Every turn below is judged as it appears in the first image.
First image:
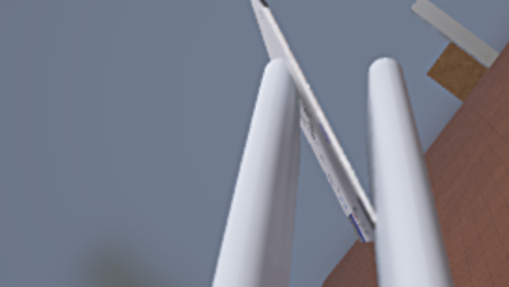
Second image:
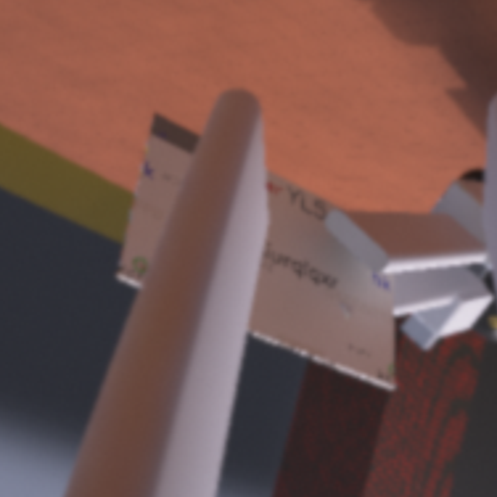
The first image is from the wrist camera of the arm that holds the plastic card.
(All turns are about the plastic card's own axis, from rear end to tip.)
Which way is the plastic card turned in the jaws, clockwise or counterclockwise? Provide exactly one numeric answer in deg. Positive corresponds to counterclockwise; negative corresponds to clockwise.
27

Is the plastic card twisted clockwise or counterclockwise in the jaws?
Counterclockwise
